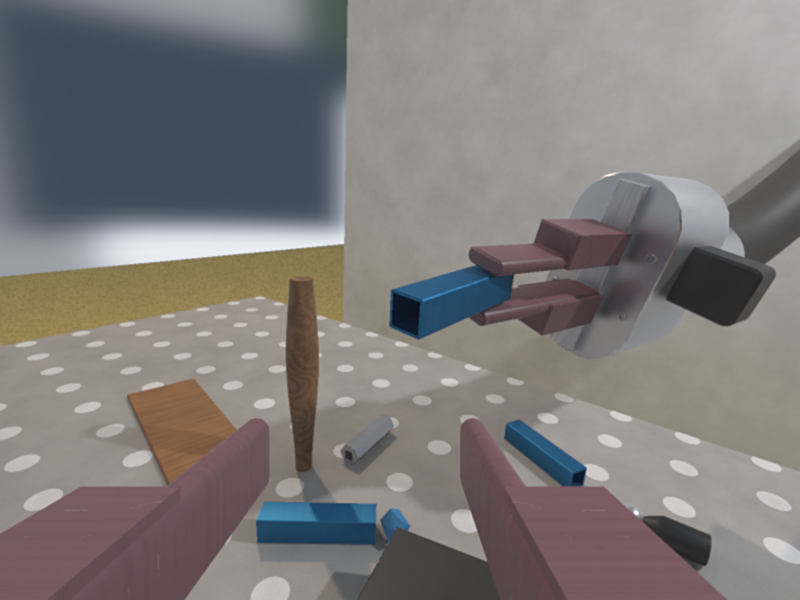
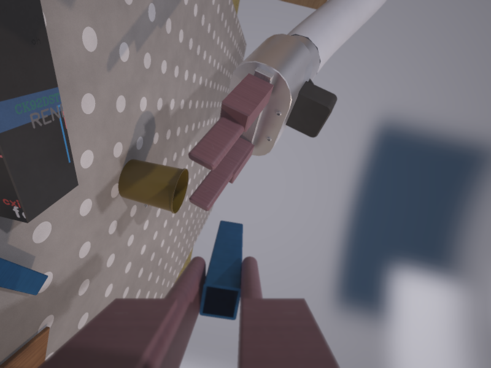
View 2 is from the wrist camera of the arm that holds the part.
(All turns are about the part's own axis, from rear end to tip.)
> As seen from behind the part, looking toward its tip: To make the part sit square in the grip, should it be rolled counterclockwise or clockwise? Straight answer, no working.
counterclockwise

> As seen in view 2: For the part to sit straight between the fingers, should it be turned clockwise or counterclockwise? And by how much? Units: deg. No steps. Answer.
counterclockwise, 10°

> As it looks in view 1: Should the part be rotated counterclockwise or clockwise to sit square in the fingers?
clockwise

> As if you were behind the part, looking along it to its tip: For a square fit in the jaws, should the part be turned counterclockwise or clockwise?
counterclockwise
